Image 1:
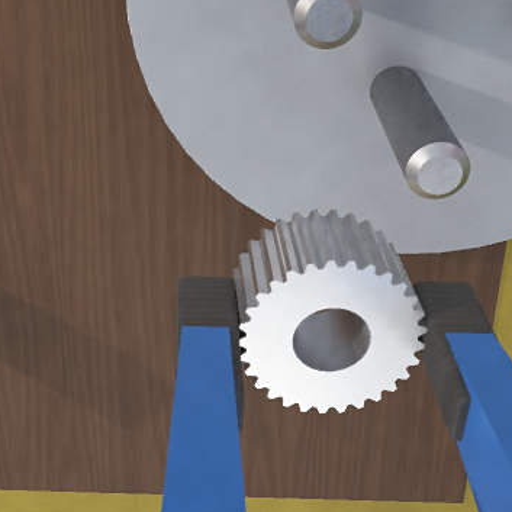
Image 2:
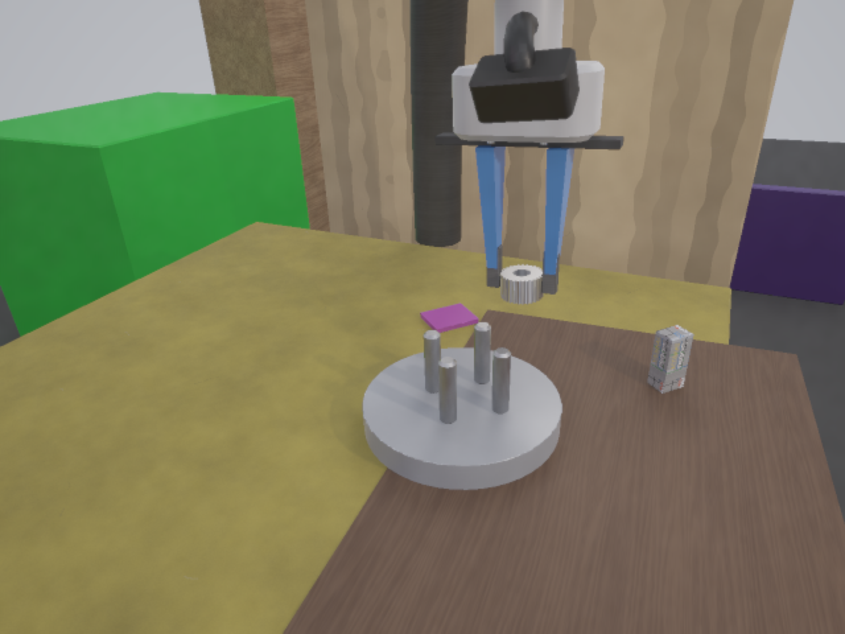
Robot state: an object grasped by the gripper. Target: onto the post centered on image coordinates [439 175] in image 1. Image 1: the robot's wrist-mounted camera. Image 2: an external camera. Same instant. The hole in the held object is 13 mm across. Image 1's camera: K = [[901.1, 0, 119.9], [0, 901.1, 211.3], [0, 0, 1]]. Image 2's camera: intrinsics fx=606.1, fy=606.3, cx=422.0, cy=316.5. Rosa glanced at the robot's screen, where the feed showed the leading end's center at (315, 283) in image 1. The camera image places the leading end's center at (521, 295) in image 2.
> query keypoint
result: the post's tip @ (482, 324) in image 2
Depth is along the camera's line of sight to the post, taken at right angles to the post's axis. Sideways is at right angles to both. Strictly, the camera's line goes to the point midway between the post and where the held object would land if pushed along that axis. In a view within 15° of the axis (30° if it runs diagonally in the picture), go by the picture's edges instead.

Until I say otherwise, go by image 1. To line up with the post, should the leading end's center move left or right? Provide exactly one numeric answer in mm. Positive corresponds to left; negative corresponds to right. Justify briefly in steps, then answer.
Leading end at (315, 283), post at (439, 175)
Gap along the axis ≈ 23.4 mm
Pushed straight on, it lands at (304, 223)
Its miss has a component of 144.0 px left
Scale that way ≈ 5.1 px/mm
Offset = 144.0 / 5.1 = 28.2 mm
Answer: -28.2

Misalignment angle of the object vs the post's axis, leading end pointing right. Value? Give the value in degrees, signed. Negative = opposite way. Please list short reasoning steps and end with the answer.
Leading end at (315, 283)
10 mm back along its center line: (324, 314)
If it were straight, that would be at (321, 314)
The difference has a component of 2.6 px right
At about 5.8 px/mm, that's 2.6 / 5.8 = 0.4 mm
Its back end leans asin(0.4 / 10) = 2° that way, so its leading end points left
Answer: -2

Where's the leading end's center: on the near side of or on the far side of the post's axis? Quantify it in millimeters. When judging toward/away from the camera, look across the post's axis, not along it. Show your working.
Image 1: leading end at (315, 283), post at (439, 175)
Image 2: leading end at (521, 295), post at (482, 324)
Let g be the gap along the axis, d the offset away from image 1's camera, and s the offset to the right in image 1
s ≈ -28.2 mm
In image 1 it looks 8.2 mm out along the axis: 0.48 g + 0.87 d + 0.14 s = 8.2
In image 2 it looks 22.1 mm out along the axis: 0.88 g + 0.48 d - 0.04 s = 22.1
Solving: g = 23.2 mm, d = 1.2 mm
Answer: 1.2 mm to the far side
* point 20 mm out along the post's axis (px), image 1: (464, 223)
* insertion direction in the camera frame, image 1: [0.09, -0.46, 0.88]
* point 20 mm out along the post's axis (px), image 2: (483, 300)
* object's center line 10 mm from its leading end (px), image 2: (521, 282)
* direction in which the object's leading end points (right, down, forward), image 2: [0.08, 0.89, 0.45]
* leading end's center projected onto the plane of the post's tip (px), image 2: (520, 323)

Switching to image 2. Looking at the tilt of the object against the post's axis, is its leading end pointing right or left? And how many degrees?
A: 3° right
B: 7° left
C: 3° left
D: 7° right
A

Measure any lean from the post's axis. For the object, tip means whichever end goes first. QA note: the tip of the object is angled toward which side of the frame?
Right
